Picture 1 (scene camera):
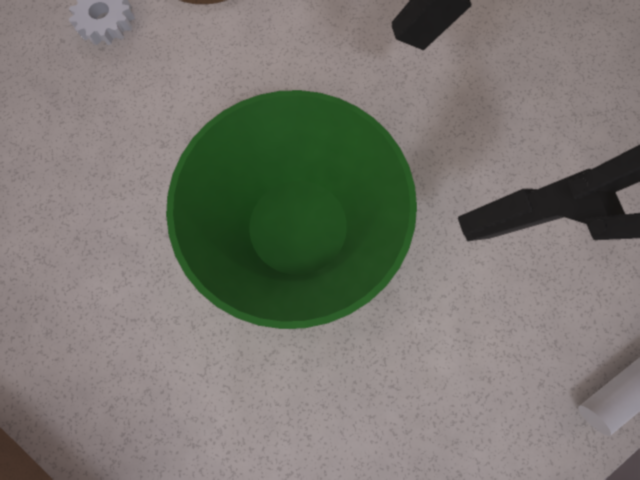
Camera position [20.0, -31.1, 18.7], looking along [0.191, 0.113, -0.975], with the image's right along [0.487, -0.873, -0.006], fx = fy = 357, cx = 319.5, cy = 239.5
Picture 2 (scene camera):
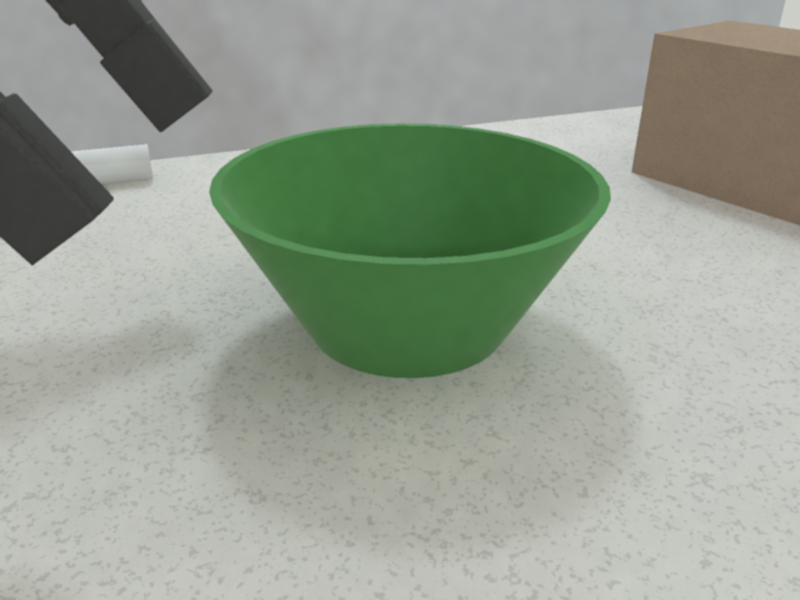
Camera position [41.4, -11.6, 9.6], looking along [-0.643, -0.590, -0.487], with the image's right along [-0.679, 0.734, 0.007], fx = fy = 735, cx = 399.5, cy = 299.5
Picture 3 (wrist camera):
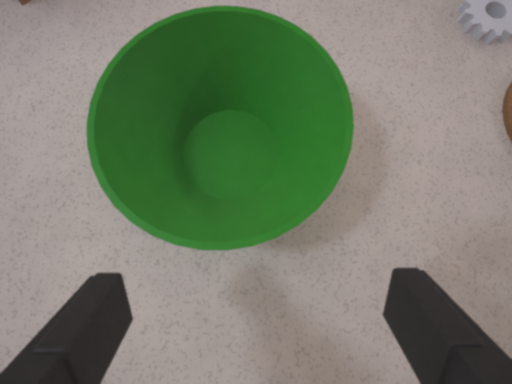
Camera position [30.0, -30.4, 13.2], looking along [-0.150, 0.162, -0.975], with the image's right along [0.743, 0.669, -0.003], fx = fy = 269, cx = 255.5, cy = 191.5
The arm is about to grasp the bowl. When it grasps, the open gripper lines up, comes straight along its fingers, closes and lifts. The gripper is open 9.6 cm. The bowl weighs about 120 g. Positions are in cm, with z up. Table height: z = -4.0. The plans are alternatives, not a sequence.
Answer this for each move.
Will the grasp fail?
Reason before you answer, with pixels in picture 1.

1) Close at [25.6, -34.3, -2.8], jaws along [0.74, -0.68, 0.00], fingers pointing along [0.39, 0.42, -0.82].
Open fingertips: [338, 289] and [486, 240]
Their height above the table: 1.2 cm
Way in: a finger hits the bowl at [347, 311].
Answer: Yes.

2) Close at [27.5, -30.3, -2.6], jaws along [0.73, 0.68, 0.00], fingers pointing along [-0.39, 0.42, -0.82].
Open fingertips: [349, 139] and [390, 281]
Their height above the table: 1.4 cm
Way in: clear.
The fingers overlap it by 4.4 cm from their tips.
They meet a corner or a slope.
That's too steep for friction to hold.
Answer: Yes.
